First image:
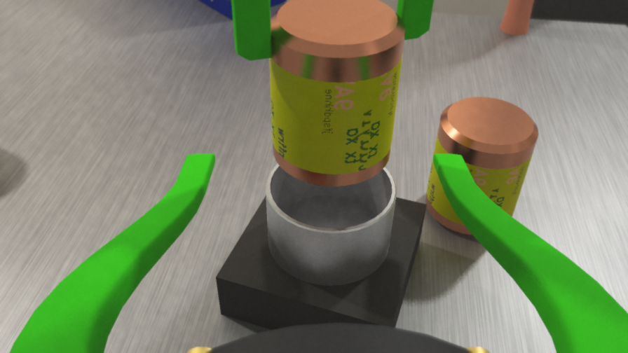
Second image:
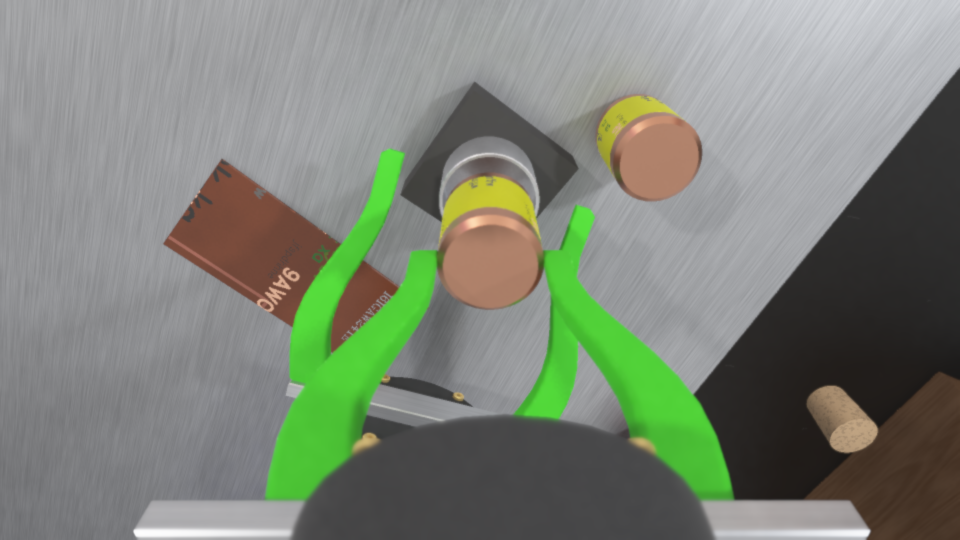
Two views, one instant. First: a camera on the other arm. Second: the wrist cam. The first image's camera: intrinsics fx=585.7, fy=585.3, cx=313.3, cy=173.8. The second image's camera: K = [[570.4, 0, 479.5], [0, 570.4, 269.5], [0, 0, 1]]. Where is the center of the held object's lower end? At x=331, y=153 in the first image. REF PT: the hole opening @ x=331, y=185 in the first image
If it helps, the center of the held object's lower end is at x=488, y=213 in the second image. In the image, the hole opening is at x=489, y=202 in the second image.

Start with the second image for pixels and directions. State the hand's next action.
It's lined up and straight, so guide it straight in.
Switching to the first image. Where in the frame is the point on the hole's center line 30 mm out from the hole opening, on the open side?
x=335, y=94
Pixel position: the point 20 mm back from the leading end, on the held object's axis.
x=333, y=90
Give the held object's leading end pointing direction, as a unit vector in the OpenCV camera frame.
[-0.02, 0.77, 0.64]
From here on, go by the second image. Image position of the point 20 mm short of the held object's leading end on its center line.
x=489, y=238
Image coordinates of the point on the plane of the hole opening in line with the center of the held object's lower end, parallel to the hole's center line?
x=488, y=201
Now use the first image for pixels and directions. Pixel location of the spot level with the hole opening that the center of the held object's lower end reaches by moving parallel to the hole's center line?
x=329, y=184
